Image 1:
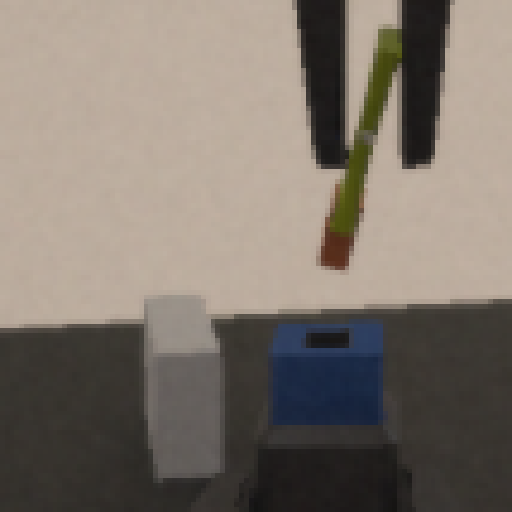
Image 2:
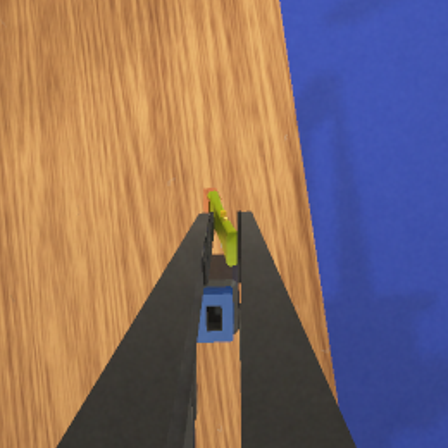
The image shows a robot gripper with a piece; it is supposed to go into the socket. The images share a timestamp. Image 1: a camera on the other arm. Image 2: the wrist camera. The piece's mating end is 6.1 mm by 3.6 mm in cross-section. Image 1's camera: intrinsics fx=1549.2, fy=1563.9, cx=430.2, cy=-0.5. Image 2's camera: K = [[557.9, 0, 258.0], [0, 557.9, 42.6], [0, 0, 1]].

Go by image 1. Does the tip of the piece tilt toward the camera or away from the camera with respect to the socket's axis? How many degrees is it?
away, 17.1°

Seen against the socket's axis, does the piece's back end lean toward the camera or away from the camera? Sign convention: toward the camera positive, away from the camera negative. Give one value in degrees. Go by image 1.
+17.1

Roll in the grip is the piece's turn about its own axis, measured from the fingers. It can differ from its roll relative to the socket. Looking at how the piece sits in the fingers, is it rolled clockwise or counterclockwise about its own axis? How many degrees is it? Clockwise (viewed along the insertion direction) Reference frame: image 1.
clockwise, 2.1°

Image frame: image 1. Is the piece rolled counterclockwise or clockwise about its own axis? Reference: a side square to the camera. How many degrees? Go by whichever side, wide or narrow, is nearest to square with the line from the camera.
Unclear from this view: probably between 36.0° clockwise and 9.0° counterclockwise. I'd look again from closer, or from another side.

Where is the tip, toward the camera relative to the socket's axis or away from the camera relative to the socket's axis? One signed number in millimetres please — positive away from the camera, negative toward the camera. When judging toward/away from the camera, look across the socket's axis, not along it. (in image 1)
+34.6

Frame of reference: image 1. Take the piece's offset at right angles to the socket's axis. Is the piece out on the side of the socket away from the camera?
Yes

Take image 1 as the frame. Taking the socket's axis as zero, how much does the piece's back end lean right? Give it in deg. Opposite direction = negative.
+13.9

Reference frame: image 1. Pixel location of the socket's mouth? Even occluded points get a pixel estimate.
[328, 338]

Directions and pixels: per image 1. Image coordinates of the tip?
[332, 257]

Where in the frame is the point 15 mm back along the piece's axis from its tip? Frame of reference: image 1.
[362, 145]

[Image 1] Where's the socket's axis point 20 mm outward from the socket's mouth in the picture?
[326, 134]

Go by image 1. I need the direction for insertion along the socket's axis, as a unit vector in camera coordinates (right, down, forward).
[0.01, 1.00, 0.02]

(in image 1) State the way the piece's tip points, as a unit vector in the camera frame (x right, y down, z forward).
[-0.25, 0.92, 0.29]

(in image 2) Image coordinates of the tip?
[209, 197]

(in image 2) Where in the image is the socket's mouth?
[214, 318]

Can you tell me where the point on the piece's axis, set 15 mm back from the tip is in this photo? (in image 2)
[220, 221]

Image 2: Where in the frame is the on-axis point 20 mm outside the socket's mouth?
[210, 349]

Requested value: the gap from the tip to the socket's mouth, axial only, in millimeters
1.4 mm

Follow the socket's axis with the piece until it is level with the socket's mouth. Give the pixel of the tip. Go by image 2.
[209, 196]

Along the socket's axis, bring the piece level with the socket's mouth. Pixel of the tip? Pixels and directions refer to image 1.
[333, 269]
